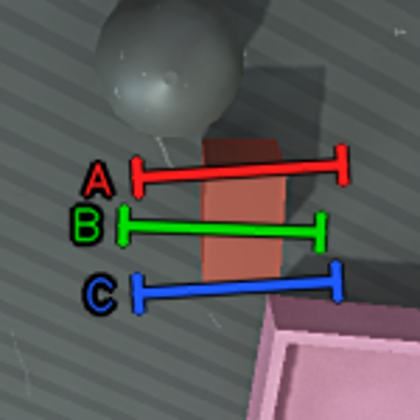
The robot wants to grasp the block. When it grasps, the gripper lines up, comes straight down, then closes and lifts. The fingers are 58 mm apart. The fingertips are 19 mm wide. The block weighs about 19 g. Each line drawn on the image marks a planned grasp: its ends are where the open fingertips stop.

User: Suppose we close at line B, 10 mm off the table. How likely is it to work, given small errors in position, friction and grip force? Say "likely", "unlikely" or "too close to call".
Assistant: likely
